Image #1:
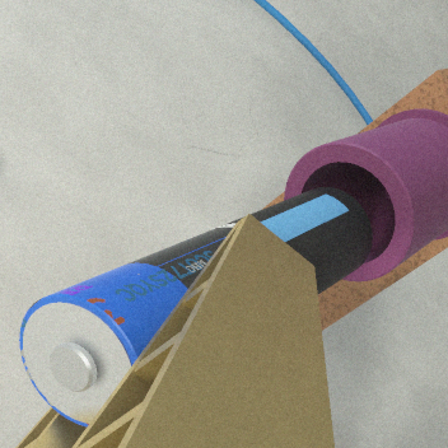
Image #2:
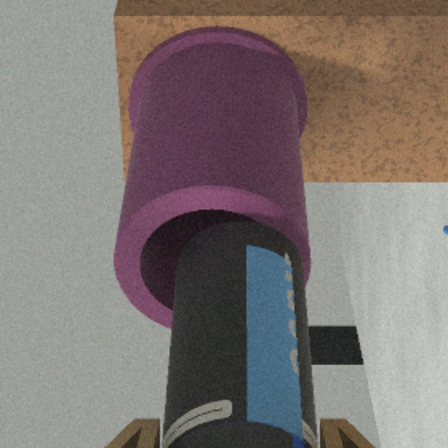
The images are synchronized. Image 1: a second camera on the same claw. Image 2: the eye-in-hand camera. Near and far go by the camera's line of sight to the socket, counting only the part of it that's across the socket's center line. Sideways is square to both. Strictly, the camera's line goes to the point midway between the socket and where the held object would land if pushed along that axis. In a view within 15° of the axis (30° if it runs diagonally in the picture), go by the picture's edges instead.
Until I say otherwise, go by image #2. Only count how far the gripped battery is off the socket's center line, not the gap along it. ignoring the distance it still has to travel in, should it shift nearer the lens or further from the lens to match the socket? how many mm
further from the lens, 1 mm
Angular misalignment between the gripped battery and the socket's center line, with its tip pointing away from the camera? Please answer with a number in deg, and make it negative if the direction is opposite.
0
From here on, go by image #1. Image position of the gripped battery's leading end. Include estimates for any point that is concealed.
[331, 231]
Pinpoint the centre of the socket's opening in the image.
[346, 214]
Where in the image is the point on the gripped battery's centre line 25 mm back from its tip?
[261, 268]
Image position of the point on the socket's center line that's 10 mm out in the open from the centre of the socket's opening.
[321, 226]
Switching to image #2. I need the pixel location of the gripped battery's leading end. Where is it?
[240, 269]
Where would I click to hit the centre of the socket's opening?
[212, 266]
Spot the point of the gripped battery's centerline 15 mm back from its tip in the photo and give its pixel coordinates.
[240, 352]
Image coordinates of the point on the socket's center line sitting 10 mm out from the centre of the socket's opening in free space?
[210, 319]
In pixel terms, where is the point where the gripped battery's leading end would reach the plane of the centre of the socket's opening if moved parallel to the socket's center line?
[240, 260]
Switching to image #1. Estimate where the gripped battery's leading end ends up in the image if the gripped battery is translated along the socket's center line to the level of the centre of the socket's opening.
[336, 229]
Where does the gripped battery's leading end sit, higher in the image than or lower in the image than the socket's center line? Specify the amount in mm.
2 mm lower
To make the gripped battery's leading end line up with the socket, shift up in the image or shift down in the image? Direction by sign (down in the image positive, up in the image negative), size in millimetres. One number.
-2
